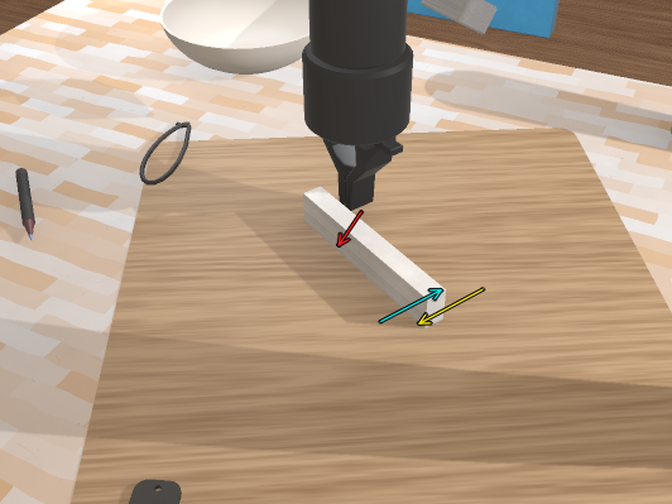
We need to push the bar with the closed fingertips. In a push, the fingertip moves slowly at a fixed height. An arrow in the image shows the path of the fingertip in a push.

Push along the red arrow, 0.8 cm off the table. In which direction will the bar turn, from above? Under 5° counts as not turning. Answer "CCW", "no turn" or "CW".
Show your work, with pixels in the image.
The push goes from [361, 211] to [338, 245].
In the image, it goes mostly down.
The center of mass is at [369, 252]. Projected to the push's height, it's at [368, 258].
The push's line passes left of the center of mass.
Pushing down, left of the center of mass, turns it counterclockwise.
Answer: CCW
